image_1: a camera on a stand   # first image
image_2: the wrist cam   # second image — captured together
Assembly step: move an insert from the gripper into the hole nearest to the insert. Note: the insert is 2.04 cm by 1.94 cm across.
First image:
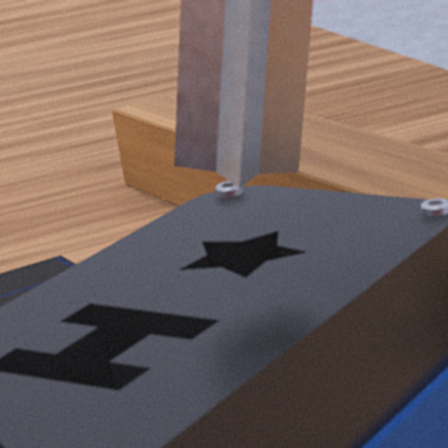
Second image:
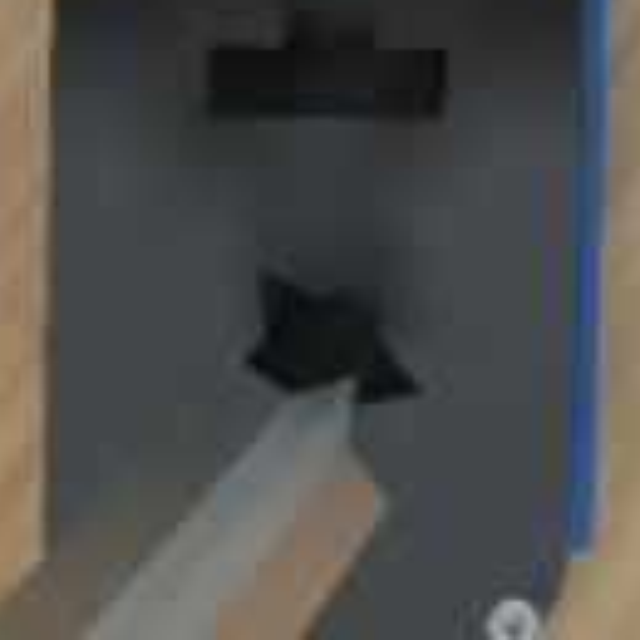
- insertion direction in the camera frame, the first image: [0.07, 0.91, 0.42]
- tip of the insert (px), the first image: (236, 160)

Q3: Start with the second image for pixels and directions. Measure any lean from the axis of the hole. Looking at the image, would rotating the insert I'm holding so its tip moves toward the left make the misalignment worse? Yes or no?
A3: No

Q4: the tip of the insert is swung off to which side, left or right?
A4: right
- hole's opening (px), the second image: (321, 357)

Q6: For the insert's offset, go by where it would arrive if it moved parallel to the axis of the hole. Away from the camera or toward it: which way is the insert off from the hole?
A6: away

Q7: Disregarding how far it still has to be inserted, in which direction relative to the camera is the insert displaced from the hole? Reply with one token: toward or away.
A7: away
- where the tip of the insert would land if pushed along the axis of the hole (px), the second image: (320, 377)
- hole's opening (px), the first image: (242, 253)
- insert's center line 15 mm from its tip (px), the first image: (241, 76)
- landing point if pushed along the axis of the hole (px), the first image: (249, 249)
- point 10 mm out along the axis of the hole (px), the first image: (234, 198)
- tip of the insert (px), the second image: (292, 456)
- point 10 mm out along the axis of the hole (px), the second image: (303, 405)

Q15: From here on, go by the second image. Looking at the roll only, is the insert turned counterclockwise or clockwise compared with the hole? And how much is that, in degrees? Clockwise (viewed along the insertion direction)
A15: 0°

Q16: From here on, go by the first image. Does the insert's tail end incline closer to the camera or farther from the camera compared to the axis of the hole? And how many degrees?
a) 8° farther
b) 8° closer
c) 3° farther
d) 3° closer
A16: b

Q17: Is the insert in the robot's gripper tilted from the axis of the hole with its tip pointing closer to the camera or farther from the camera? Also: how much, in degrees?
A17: 8° farther

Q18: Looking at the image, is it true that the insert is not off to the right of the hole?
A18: No

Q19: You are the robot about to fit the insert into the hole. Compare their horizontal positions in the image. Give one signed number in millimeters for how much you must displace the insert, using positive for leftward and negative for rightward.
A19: +1.2 mm
